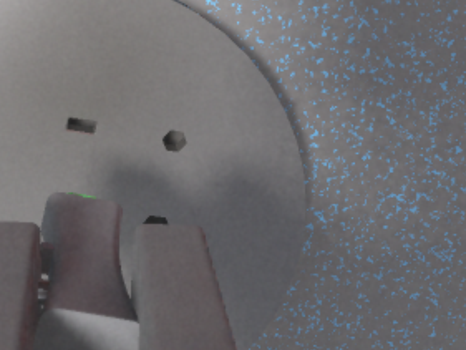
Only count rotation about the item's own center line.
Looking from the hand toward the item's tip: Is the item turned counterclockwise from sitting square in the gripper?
No
